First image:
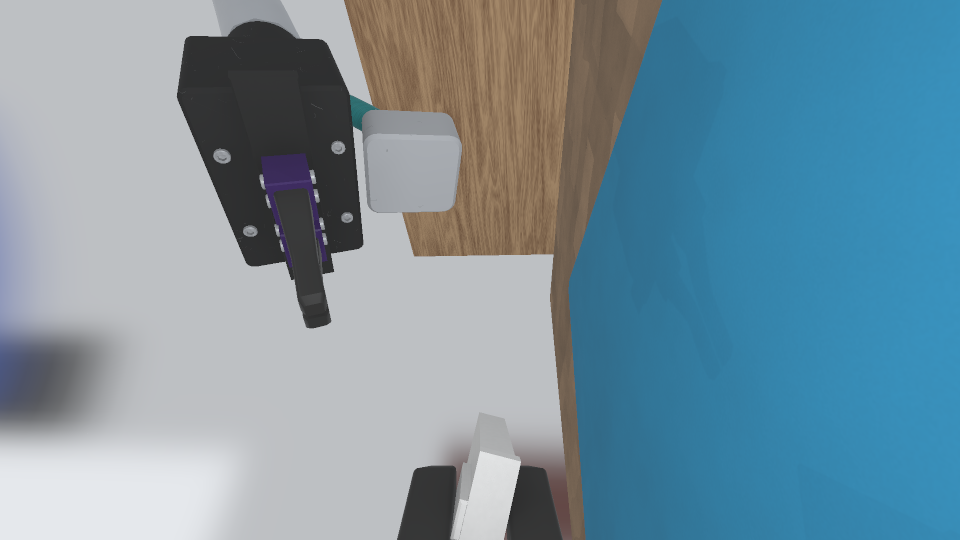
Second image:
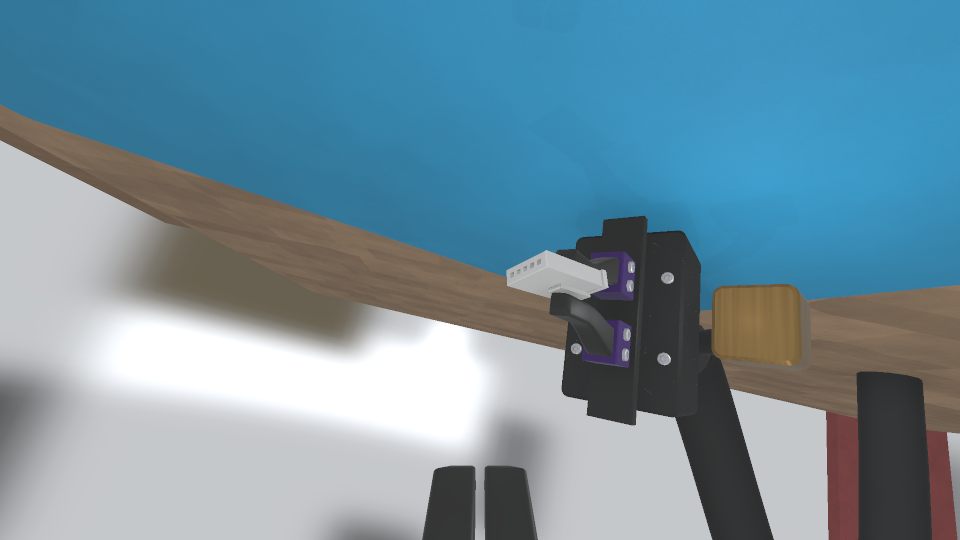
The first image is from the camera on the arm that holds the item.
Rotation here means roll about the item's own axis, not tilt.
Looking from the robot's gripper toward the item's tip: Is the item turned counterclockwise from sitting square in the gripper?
no

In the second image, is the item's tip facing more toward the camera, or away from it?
toward

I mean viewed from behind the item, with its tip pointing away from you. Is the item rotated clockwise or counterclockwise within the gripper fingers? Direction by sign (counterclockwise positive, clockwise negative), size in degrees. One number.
-14.0

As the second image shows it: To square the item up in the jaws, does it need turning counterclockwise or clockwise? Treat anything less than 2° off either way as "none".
clockwise

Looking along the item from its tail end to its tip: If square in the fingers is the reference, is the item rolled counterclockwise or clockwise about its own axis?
clockwise
